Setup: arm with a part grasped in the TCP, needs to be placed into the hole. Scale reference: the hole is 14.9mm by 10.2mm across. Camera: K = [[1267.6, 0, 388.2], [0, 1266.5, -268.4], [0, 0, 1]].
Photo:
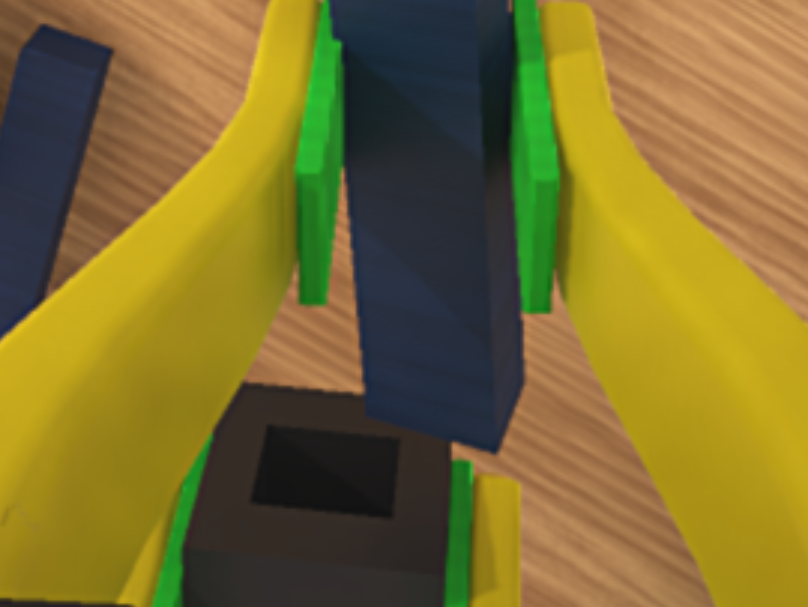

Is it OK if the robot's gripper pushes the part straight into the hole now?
No. Swing the part's back end 6° right, pivoting on its tip. Turn it 17° counterclockwise, as seen from its back end. Shift the part 12.2 mm left and 0.9 mm away from the camera. Then push it straight in.
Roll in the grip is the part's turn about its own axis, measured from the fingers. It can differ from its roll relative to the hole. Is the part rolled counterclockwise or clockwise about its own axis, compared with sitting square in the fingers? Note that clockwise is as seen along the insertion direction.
clockwise
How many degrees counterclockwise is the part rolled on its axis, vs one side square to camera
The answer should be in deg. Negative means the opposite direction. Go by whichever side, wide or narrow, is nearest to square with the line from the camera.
-23
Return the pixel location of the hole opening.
(327, 469)
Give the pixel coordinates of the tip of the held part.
(446, 404)
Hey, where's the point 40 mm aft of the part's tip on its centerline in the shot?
(425, 71)
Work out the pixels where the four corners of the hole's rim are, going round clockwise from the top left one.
(267, 424), (400, 438), (392, 519), (249, 503)
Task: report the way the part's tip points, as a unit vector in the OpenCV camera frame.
[0.06, 0.95, 0.31]
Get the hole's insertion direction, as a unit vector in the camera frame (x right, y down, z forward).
[-0.03, 0.96, 0.29]
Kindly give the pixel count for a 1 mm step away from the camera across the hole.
7.9
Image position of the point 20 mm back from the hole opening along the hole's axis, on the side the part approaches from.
(331, 315)
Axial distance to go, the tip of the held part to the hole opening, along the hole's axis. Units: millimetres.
10.5 mm
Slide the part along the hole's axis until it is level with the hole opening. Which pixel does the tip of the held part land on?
(442, 483)
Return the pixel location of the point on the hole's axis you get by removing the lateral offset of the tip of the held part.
(329, 390)
